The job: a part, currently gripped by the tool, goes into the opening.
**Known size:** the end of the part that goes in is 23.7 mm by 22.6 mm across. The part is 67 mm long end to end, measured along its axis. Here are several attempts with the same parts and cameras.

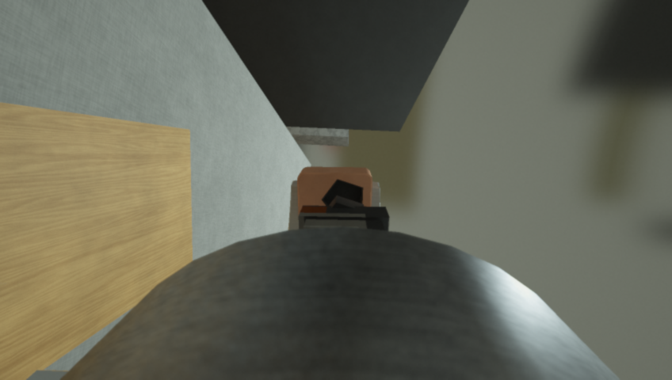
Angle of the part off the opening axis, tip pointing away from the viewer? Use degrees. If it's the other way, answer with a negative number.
0
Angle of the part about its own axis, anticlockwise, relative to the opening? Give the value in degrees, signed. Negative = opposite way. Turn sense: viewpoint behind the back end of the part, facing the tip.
0
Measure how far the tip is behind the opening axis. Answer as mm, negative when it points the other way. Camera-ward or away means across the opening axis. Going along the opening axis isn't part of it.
0.0
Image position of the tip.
(343, 216)
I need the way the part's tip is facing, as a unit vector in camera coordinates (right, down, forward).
[0.03, -0.31, 0.95]

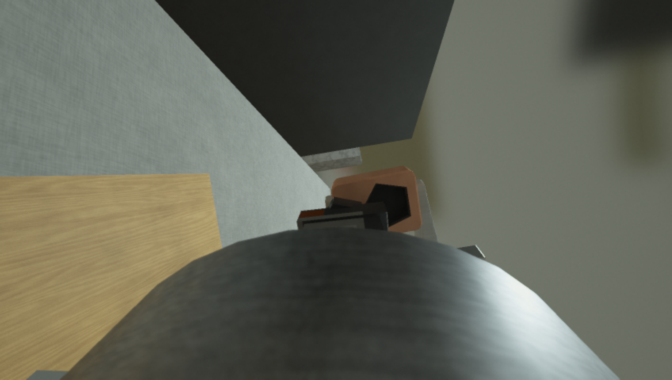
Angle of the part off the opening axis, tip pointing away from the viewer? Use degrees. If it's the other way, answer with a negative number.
-4
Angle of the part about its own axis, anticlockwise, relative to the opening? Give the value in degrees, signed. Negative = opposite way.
-4
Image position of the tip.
(343, 216)
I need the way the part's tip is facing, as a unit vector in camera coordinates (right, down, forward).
[0.03, -0.31, 0.95]

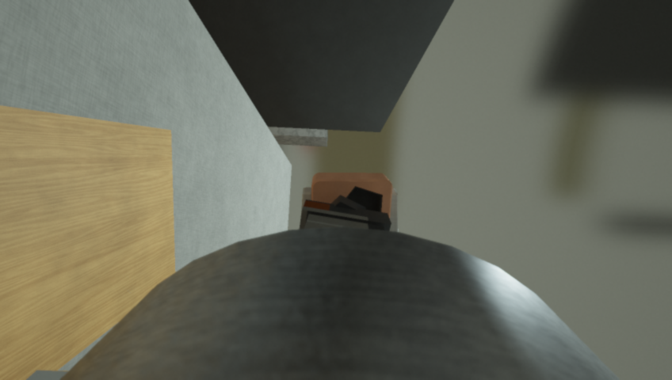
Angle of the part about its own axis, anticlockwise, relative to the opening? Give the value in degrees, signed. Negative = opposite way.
-8
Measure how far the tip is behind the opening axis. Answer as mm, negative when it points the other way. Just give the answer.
-3.5
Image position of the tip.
(343, 216)
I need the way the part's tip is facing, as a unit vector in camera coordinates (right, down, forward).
[0.03, -0.31, 0.95]

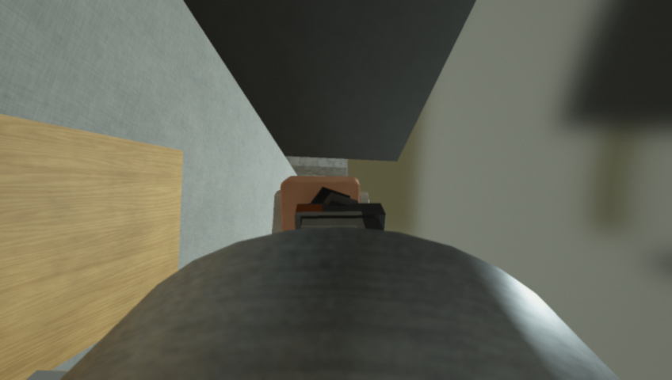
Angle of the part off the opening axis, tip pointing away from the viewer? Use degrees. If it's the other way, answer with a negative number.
-9
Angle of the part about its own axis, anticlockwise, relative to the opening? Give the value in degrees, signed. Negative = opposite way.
0
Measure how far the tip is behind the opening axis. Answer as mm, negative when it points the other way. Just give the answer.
-2.6
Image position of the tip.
(338, 212)
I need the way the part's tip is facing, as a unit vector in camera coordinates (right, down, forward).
[-0.04, -0.35, 0.93]
